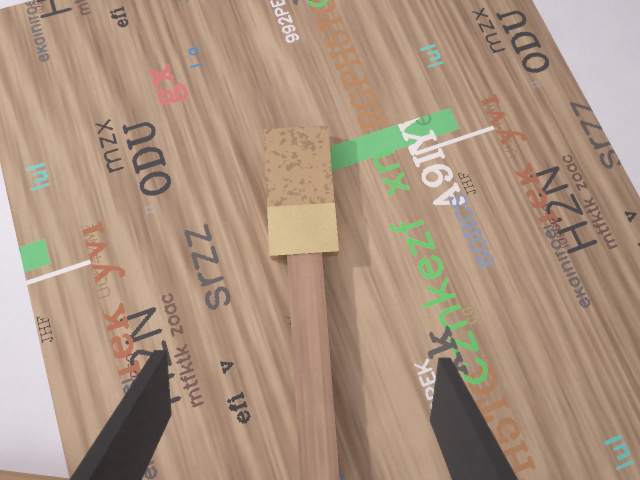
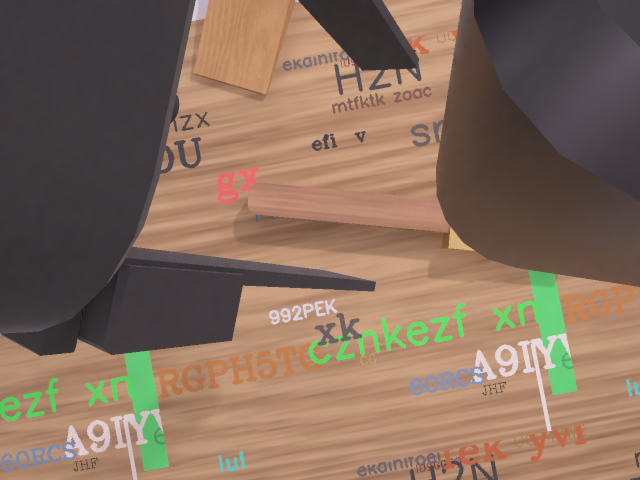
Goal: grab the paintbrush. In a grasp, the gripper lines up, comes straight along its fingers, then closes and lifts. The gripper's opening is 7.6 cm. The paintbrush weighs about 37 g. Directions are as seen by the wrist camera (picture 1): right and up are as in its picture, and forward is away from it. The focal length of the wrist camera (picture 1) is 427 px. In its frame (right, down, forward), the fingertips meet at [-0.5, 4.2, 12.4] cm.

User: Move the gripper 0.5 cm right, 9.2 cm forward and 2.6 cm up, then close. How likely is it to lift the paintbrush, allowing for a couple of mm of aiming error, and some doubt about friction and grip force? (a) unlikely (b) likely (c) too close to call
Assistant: b

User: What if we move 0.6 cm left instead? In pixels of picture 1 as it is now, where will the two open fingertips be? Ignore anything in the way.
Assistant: [150, 381] and [413, 387]

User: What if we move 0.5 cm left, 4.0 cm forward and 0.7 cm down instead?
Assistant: [194, 363] and [392, 368]

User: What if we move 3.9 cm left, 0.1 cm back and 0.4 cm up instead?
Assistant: [31, 370] and [299, 377]
